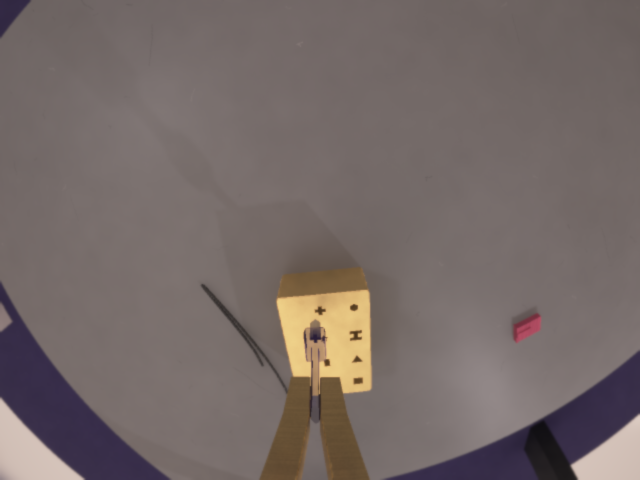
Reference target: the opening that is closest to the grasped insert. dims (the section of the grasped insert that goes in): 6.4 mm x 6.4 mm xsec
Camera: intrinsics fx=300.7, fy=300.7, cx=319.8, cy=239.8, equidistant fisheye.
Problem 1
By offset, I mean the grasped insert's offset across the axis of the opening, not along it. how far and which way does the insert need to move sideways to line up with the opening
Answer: 2.9 mm right
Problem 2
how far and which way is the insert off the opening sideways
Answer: 2.9 mm left
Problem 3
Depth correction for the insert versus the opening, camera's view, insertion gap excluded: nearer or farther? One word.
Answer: nearer
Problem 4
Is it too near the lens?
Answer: No
